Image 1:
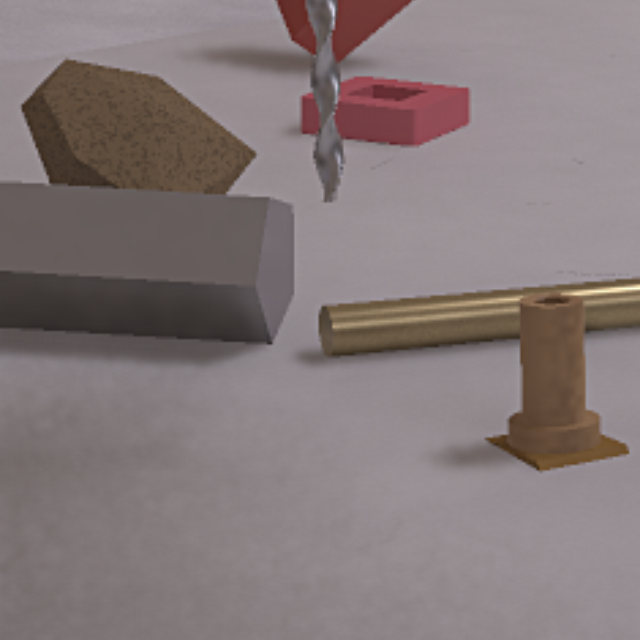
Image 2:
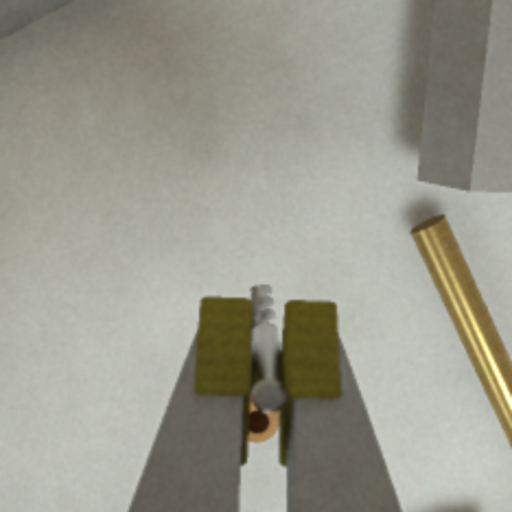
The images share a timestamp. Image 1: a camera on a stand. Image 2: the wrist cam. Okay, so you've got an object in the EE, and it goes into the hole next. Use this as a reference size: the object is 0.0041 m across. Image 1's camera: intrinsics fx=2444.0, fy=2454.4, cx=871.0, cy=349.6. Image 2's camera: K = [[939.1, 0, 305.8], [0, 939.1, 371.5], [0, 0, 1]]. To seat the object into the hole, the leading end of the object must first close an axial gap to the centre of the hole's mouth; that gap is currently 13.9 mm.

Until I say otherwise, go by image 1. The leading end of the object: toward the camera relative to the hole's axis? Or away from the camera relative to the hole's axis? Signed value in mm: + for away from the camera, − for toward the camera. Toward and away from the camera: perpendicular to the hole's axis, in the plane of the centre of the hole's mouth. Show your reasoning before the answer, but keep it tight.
Image 1: leading end at (330, 199), hole at (551, 300)
Image 2: leading end at (261, 290), hole at (257, 422)
Let g be the gap along the axis, d the offset away from image 1's camera, and s the offset to the right in image 1
s ≈ -29.6 mm
In image 1 it looks 14.4 mm out along the axis: 0.98 g + 0.22 d + 0.01 s = 14.4
In image 2 it looks 1.4 mm across the axis (right is positive): 0.99 d + 0.13 s = 1.4
Solving: g = 13.8 mm, d = 5.3 mm
So: 5.3
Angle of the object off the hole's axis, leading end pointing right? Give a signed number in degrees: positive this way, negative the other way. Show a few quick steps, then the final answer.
Leading end at (330, 199)
20 mm back along its center line: (324, 53)
If it were straight, that would be at (324, 53)
The difference has a component of 0.0 px right
At about 7.53 px/mm, that's 0.0 / 7.53 = 0.0 mm
Its tail end leans asin(0.0 / 20) = 0° that way
So: 0
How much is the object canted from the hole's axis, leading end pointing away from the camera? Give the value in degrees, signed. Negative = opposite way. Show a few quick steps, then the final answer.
If it were straight, the object would be seen about 80° from end-on
It's seen about 80° from end-on
Its tail end leans 80 - 80 = 0°
So: 0
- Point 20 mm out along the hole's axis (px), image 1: (547, 157)
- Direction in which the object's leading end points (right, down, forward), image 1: [-0.01, 0.97, 0.24]
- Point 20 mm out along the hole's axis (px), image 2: (258, 457)
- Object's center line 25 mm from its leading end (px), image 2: (263, 321)
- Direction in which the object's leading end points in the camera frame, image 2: [-0.06, -0.28, 0.96]
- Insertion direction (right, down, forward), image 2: [-0.06, -0.28, 0.96]
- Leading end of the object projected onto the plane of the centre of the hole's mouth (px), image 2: (260, 276)
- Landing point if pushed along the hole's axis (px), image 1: (335, 298)
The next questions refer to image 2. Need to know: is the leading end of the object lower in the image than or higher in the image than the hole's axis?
Higher
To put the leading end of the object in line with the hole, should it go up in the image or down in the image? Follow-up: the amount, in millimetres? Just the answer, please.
30.0 mm down
